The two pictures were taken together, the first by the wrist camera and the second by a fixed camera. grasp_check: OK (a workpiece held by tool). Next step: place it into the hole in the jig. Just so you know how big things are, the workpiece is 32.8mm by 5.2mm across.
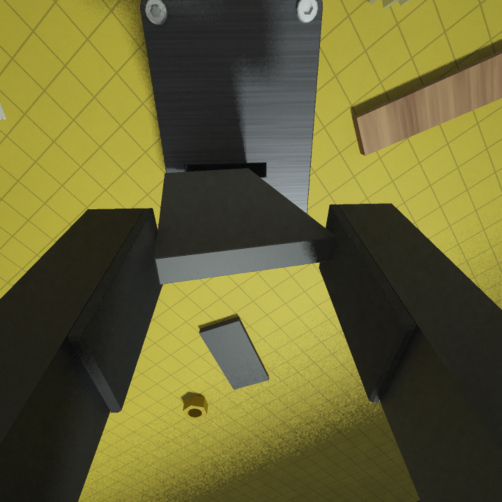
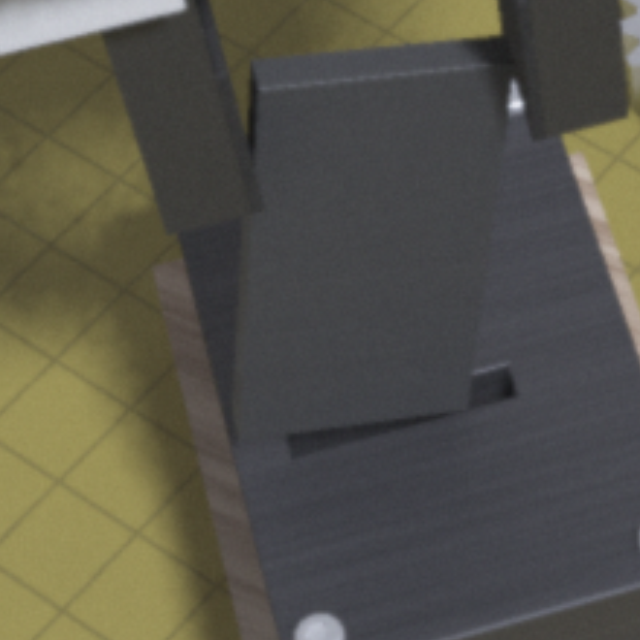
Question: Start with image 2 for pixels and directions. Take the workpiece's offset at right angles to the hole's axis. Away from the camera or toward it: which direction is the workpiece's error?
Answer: Toward the camera.

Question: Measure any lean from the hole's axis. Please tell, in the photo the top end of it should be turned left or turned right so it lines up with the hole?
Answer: left

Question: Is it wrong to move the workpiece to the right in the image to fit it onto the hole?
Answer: No

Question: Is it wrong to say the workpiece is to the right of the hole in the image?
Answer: Yes

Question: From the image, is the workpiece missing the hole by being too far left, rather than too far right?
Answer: Yes
